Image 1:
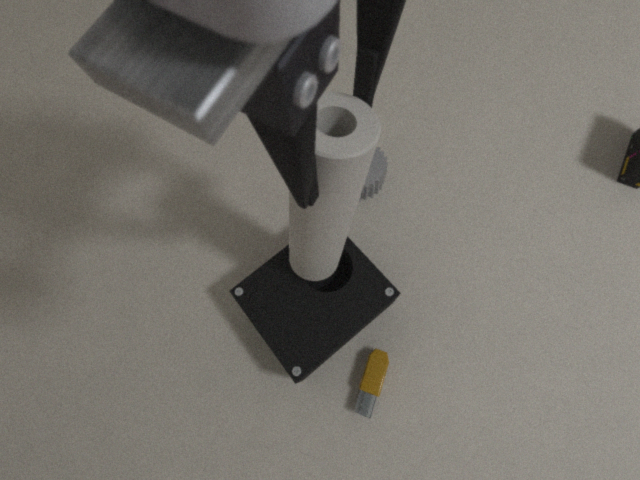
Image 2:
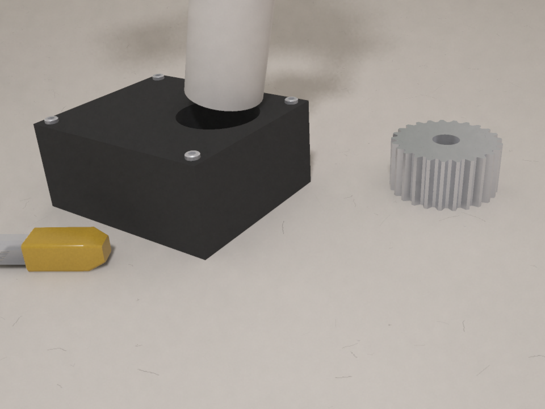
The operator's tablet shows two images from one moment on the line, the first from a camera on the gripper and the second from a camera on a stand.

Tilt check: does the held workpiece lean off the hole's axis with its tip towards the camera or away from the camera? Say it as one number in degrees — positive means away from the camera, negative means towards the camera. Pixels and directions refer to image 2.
8

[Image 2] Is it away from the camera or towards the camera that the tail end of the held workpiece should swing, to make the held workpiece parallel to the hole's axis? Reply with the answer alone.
Away

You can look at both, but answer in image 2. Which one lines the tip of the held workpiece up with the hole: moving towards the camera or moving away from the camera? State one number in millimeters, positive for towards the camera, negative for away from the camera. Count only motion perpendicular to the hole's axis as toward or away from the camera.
10

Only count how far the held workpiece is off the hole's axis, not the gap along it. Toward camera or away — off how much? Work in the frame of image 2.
10 mm away from the camera.

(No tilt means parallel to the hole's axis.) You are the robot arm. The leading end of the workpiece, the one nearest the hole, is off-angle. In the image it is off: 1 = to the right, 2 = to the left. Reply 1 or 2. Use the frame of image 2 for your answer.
2

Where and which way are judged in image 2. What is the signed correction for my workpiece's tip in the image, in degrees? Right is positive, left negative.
9°

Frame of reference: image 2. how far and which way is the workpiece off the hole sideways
3 mm right

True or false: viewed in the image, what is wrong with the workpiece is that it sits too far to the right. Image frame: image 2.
True

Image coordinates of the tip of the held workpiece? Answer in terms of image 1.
(314, 257)

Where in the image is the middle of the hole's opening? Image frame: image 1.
(327, 266)

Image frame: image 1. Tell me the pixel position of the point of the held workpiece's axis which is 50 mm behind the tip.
(319, 220)

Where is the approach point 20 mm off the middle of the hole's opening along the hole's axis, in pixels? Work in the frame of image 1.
(325, 258)

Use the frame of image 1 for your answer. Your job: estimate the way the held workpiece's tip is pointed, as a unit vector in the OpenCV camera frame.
[-0.06, 0.45, 0.89]

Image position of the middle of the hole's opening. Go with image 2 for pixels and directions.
(217, 113)

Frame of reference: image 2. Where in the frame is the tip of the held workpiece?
(223, 92)

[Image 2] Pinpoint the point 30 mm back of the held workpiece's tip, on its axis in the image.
(229, 26)

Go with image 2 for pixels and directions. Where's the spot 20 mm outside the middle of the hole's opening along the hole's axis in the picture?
(213, 67)

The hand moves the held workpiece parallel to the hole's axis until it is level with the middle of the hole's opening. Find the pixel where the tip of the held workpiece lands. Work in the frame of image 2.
(225, 105)

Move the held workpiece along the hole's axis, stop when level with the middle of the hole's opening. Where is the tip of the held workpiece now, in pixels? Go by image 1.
(314, 260)

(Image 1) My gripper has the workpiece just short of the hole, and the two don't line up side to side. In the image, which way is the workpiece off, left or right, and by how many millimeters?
Left, 7 mm

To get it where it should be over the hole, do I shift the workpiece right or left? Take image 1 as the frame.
right
